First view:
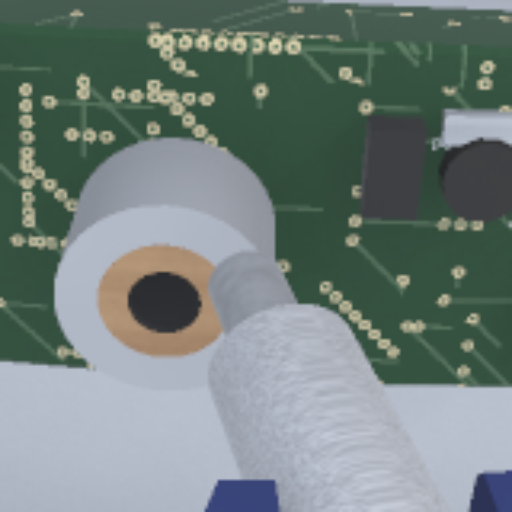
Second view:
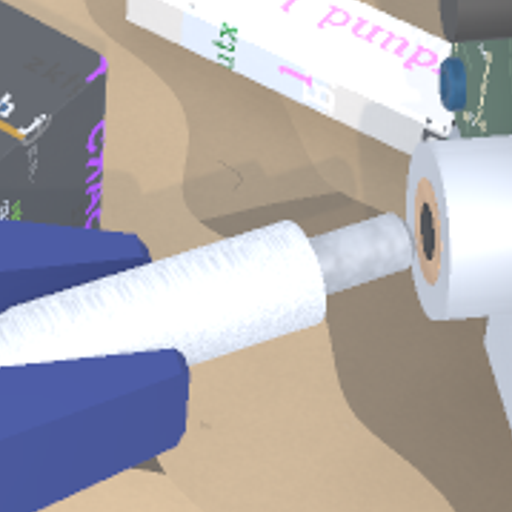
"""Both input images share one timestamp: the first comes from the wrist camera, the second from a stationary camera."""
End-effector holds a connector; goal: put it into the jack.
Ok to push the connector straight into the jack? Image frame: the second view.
Not yet. Swing the connector's tail end 12.4° toward the top of the picture and 9.6° further from the camera, pivoting on its tip. Move the connector 7.9 mm further from the camera. Then push it straight in.
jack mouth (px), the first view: (164, 302)
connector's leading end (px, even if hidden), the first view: (242, 276)
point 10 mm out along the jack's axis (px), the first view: (153, 377)
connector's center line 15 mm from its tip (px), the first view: (299, 403)
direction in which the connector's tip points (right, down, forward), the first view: [-0.17, -0.33, 0.93]
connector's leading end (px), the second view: (406, 238)
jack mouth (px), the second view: (427, 231)
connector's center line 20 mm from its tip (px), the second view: (214, 300)
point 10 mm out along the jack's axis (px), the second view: (327, 239)
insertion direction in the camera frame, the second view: [0.99, -0.09, 0.12]
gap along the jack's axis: 4.0 mm
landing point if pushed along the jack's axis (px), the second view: (447, 234)
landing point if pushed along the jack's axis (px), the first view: (243, 248)
